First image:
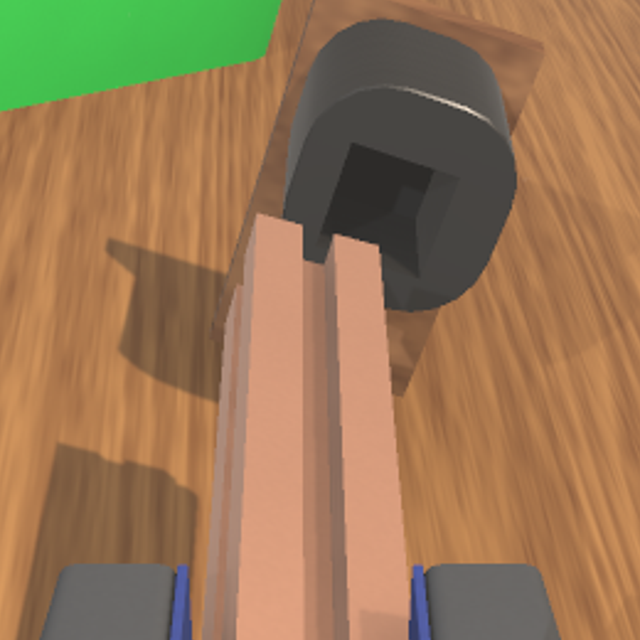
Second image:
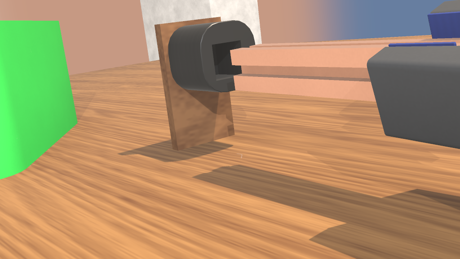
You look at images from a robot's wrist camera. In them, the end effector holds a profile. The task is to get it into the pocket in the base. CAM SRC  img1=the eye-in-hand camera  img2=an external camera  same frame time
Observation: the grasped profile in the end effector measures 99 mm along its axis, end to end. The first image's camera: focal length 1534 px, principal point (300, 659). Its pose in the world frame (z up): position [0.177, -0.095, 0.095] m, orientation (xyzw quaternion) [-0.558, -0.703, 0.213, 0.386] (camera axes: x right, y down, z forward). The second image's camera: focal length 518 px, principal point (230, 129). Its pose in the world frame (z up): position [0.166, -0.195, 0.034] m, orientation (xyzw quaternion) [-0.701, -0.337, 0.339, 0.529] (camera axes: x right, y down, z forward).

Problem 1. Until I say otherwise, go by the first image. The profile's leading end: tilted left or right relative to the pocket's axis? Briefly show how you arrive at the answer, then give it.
Leading end at (300, 285)
50 mm back along its center line: (300, 529)
If it were straight, that would be at (286, 519)
The difference has a component of 14.0 px right
At about 10.42 px/mm, that's 14.0 / 10.42 = 1.3 mm
Its tail end leans asin(1.3 / 50) = 1° that way, so its leading end points left
So: left
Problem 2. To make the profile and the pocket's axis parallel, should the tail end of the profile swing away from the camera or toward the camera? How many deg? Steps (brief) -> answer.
Leading end at (300, 285)
50 mm back along its center line: (300, 529)
If it were straight, that would be at (286, 519)
The difference has a component of 10.3 px away from the camera
At about 8.63 px/mm, that's 10.3 / 8.63 = 1.2 mm
Its tail end leans asin(1.2 / 50) = 1° that way, so its leading end points toward the camera
So: 1° toward
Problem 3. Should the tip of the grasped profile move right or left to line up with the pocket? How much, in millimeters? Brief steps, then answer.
Leading end at (300, 285), pocket at (386, 212)
Gap along the axis ≈ 27.6 mm
Pushed straight in, it lands at (306, 194)
Its miss has a component of 80.5 px left
Scale that way ≈ 7.4 px/mm
Offset = 80.5 / 7.4 = 10.9 mm
So: 10.9 mm right
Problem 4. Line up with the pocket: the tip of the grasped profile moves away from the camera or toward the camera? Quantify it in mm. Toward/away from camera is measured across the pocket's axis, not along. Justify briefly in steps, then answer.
The first image: leading end at (300, 285), pocket at (386, 212)
The second image: leading end at (248, 66), pocket at (228, 60)
Let g be the gap along the axis, d the offset away from the first image's camera, and s the offset to the right in the first image
s ≈ -10.9 mm
In the first image it looks 7.9 mm out along the axis: 0.39 g + 0.92 d + 0.06 s = 7.9
In the second image it looks 7.3 mm out along the axis: 0.59 g + 0.36 d + 0.73 s = 7.3
Solving: g = 27.2 mm, d = -2.2 mm
So: 2.2 mm away
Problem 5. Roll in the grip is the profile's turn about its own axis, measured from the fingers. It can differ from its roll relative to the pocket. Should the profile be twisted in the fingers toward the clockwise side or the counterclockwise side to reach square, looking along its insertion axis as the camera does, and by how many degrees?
the counterclockwise side, 16 degrees
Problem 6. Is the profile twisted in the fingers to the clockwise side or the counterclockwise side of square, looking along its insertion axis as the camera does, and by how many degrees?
the clockwise side, 16 degrees
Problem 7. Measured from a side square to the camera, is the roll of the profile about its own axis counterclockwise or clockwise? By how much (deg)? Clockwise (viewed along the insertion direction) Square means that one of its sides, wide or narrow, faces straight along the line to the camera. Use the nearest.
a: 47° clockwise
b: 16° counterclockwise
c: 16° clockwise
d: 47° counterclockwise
c
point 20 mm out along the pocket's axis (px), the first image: (389, 277)
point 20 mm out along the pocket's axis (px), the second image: (257, 60)
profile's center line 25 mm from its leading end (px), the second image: (295, 67)
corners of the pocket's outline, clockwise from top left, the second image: (211, 44), (240, 40), (244, 75), (216, 80)
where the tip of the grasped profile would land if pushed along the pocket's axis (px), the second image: (207, 66)
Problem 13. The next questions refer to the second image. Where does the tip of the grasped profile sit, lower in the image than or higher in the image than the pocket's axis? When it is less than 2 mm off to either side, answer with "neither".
lower
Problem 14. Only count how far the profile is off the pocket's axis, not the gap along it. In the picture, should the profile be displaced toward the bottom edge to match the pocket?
No
